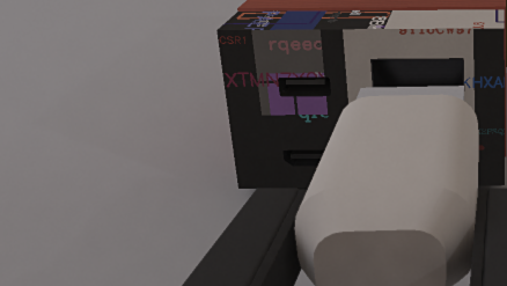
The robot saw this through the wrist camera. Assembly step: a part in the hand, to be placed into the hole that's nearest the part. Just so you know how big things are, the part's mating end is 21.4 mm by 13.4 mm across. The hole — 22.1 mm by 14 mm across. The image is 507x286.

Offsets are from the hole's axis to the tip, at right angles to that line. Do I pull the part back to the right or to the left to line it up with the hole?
left

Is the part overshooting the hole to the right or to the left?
right

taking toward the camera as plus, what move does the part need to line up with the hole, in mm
-5.4 mm
